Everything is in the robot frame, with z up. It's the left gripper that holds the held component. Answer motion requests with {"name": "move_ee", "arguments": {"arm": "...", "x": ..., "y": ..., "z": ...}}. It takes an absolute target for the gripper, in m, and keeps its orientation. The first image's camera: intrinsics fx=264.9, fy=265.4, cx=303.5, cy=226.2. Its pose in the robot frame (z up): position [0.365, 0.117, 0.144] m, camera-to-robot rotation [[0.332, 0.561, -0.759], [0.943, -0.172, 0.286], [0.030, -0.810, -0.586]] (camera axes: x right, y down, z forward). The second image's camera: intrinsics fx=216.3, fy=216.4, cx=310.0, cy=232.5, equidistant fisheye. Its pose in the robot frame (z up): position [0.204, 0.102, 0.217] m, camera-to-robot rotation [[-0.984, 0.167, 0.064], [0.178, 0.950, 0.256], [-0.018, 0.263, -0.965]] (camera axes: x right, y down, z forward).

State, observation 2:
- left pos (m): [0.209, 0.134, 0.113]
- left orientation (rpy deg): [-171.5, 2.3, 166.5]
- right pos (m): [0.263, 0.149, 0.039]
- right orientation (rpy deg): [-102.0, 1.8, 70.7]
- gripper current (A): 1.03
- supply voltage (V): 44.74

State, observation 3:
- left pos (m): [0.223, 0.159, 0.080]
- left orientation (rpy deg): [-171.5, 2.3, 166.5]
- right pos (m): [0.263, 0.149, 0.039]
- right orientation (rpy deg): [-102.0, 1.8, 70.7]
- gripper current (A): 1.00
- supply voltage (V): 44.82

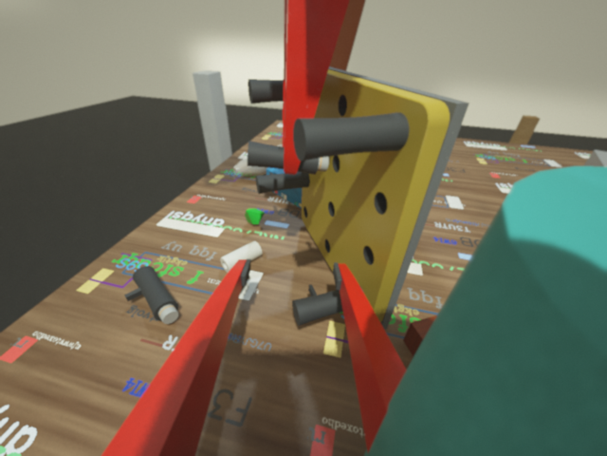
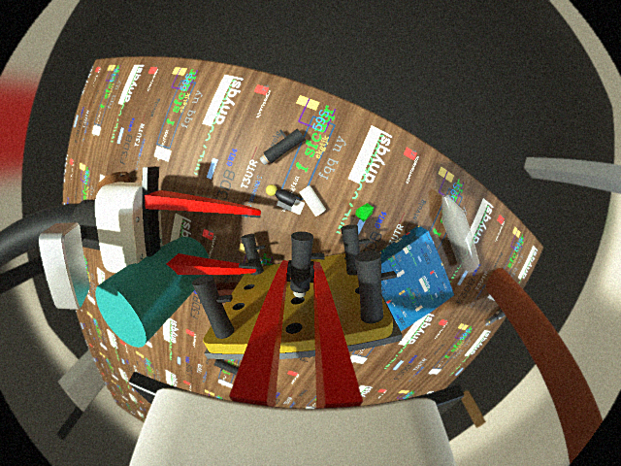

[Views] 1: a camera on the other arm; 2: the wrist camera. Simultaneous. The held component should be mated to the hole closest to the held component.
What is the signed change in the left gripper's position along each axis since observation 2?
[0.014, 0.025, -0.033]
